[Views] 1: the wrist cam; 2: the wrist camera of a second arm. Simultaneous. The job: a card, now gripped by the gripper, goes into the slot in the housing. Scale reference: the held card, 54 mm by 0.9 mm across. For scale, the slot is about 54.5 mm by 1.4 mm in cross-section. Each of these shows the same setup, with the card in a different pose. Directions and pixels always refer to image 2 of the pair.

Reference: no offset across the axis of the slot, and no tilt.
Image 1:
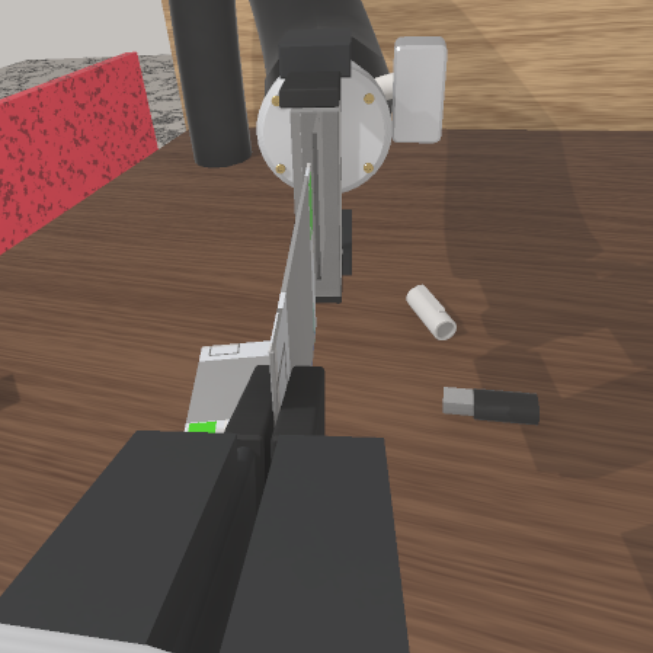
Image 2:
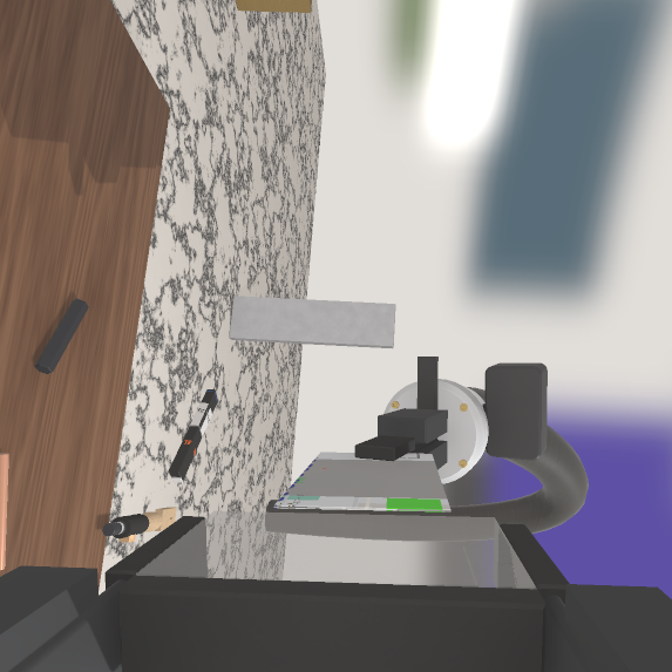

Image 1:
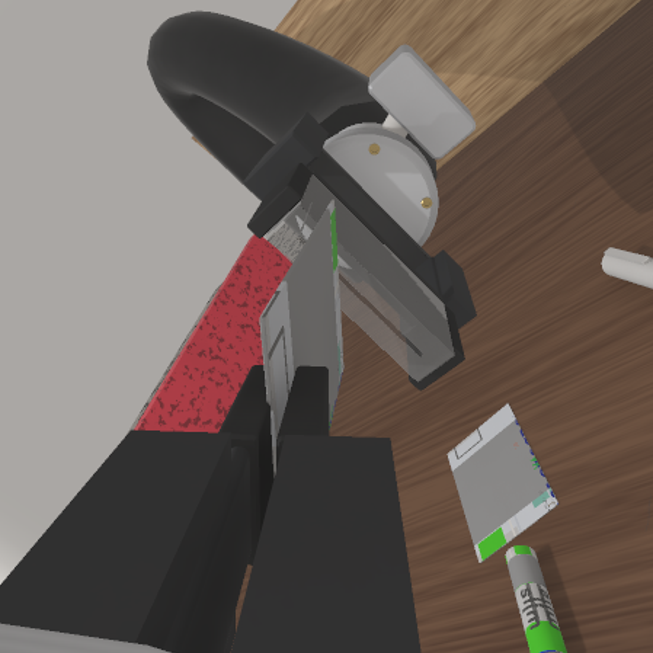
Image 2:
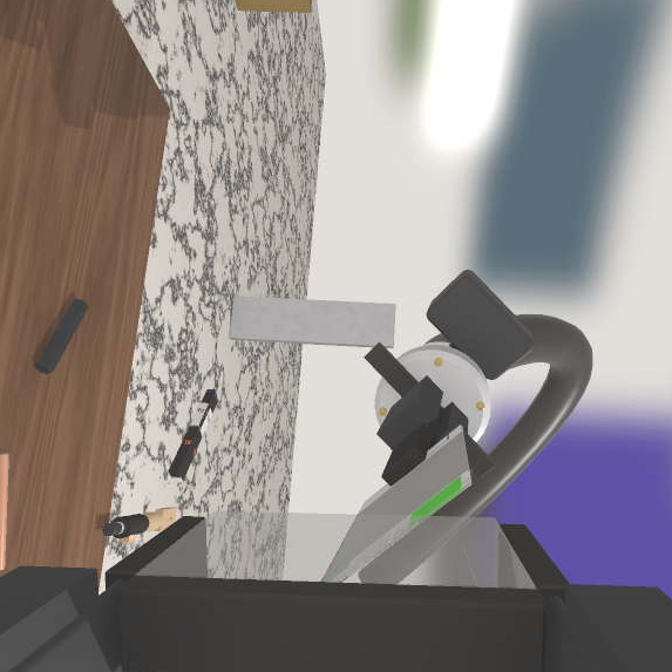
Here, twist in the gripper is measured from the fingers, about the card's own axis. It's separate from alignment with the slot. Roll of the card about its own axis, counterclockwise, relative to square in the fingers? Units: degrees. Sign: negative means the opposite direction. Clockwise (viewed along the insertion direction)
3

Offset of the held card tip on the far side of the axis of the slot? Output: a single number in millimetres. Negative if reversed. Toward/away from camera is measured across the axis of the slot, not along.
0.3
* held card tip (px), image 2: (385, 547)
